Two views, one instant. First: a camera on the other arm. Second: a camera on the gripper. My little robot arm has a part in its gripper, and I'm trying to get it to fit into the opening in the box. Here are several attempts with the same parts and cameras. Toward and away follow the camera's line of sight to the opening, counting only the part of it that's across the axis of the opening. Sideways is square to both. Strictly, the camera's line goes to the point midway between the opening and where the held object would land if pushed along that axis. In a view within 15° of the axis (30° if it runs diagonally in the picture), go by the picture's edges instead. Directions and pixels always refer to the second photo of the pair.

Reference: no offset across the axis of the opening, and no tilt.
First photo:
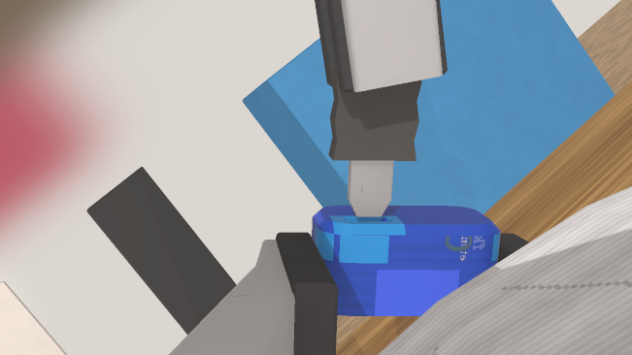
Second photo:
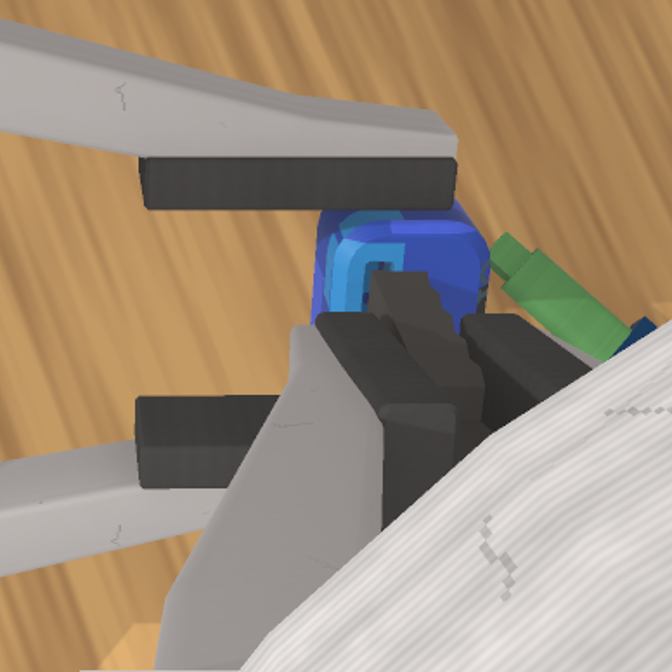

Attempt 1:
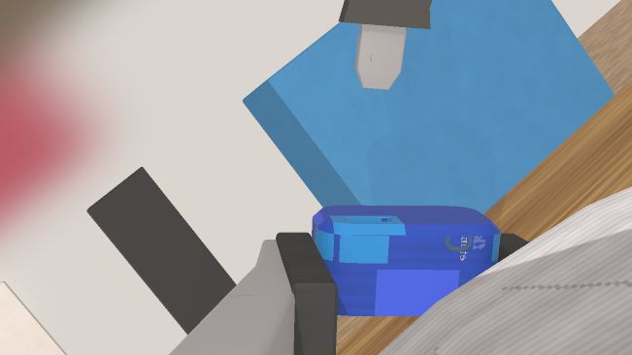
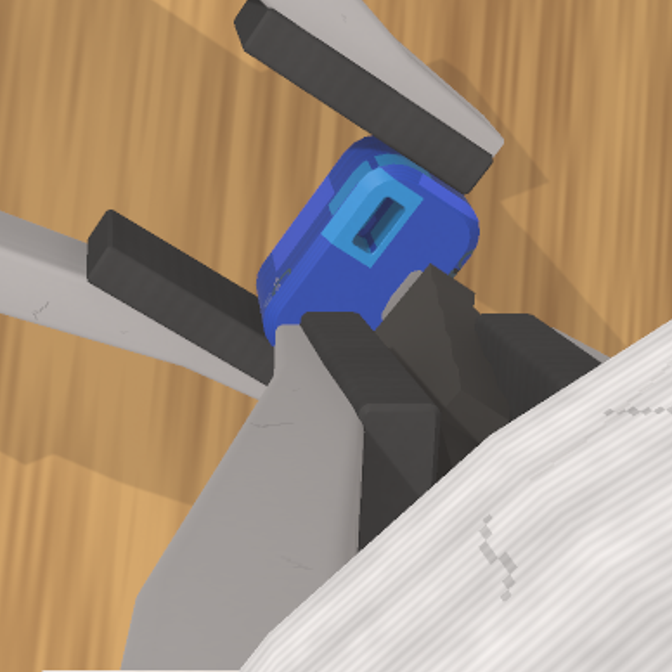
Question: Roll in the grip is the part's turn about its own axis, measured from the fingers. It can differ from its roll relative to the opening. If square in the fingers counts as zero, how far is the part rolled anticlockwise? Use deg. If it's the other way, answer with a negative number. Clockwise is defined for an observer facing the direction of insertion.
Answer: -32
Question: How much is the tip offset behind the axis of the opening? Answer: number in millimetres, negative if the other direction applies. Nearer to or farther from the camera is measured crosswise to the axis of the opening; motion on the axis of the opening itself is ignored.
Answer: 0
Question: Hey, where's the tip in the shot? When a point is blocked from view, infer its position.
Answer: (406, 288)
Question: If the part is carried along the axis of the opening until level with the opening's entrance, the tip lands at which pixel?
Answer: (378, 226)
